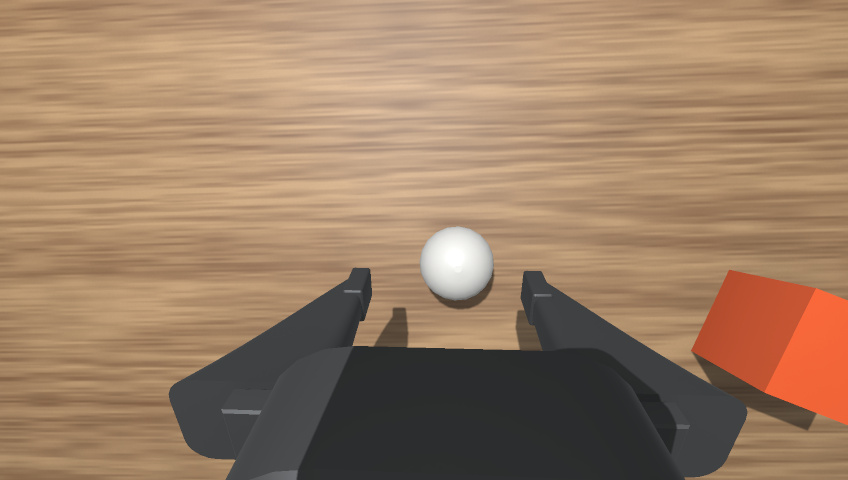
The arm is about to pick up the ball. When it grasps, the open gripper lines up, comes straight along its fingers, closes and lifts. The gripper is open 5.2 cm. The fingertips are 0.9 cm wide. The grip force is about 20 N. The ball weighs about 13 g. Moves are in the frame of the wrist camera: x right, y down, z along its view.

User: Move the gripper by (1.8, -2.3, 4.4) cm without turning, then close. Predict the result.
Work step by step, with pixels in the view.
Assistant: Open fingertips: (422, 223) and (535, 224)
Their height above the table: 2.1 cm
Way in: clear.
The fingers overlap it by 1.2 cm from their tips.
They only catch its edge, so the first finger pushes it aside.
Answer: A finger catches its edge, and pushes it aside.
